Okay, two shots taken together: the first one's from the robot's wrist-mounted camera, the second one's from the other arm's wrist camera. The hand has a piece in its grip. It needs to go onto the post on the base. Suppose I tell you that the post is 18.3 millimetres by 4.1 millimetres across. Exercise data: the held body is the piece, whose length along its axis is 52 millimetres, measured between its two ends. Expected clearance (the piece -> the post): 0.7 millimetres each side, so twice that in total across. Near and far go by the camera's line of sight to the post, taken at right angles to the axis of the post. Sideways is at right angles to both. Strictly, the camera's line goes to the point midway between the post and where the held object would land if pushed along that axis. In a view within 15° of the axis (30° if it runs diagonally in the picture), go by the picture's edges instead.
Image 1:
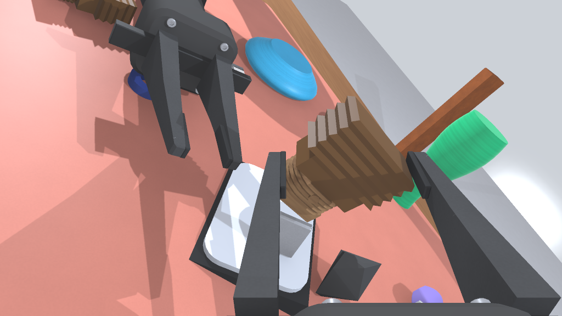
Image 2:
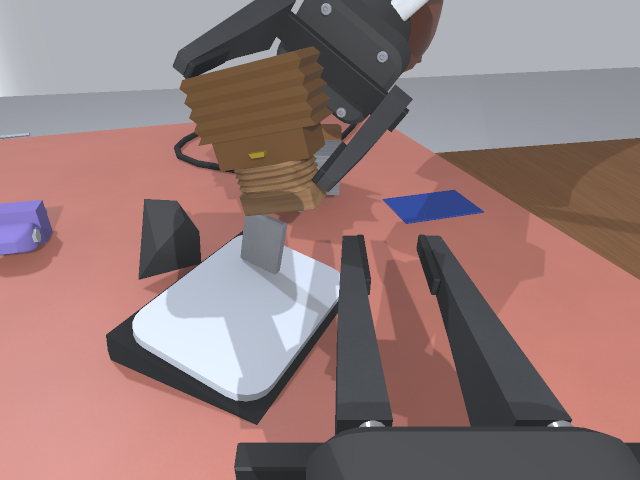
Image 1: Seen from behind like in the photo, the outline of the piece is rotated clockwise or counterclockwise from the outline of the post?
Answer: counterclockwise

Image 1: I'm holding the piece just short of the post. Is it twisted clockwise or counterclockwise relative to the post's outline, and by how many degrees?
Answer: Counterclockwise, 7.5 degrees.

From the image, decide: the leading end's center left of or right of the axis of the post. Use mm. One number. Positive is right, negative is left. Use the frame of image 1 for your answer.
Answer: -9.4

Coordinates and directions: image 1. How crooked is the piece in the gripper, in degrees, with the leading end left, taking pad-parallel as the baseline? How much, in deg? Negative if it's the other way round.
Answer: 49.9

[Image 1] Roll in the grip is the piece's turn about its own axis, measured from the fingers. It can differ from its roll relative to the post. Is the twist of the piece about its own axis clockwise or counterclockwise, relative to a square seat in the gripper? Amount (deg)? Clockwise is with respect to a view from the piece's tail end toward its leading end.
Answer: 4.3° clockwise

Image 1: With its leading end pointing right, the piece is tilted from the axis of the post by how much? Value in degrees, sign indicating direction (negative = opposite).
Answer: -25.1
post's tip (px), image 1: [296, 219]
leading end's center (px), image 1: [288, 195]
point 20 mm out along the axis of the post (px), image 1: [314, 192]
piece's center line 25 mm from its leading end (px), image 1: [331, 171]
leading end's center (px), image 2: [286, 205]
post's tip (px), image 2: [266, 216]
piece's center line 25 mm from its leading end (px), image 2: [268, 141]
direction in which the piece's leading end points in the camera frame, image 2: [0.23, 0.89, 0.38]
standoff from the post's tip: 10.2 mm
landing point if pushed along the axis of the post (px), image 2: [282, 227]
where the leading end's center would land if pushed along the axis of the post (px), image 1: [280, 208]

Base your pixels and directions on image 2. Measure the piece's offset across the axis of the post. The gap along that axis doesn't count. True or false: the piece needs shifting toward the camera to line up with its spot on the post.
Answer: False

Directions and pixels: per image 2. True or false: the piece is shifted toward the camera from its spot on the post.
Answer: True
